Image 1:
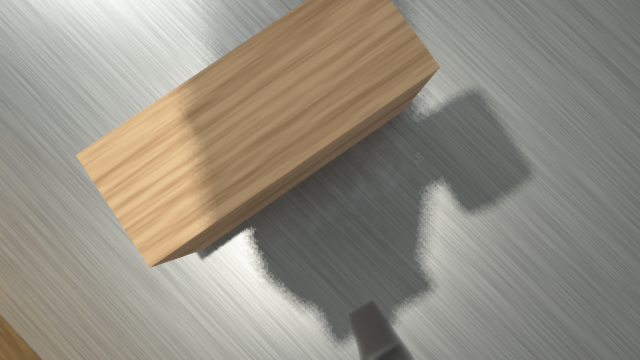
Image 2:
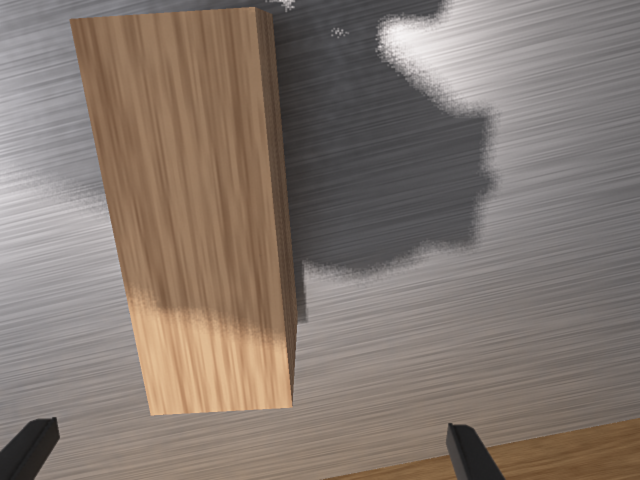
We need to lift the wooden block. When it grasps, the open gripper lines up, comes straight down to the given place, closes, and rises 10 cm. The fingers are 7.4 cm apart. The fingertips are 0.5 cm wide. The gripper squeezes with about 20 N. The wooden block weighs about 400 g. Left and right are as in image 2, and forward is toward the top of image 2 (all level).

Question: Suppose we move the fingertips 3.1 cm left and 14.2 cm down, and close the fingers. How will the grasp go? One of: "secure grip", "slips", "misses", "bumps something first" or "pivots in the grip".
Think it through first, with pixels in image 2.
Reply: Open fingertips: [128, 205] and [300, 209]
Their height above the table: 3.4 cm
Way in: clear.
The fingers overlap it by 4.3 cm from their tips.
Width at the pads: 5.7 cm
Once gripped, the pads press on it about 5° from head-on.
Weight: about 400 g
Center of mass: [213, 207], 0.3 cm horizontally from the middle of where it's gripped
The pads can hold that.
Answer: secure grip

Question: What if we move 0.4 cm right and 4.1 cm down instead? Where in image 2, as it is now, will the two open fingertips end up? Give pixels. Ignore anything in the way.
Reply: [141, 320] and [424, 325]

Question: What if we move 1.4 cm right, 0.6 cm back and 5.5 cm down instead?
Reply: [194, 315] and [450, 320]
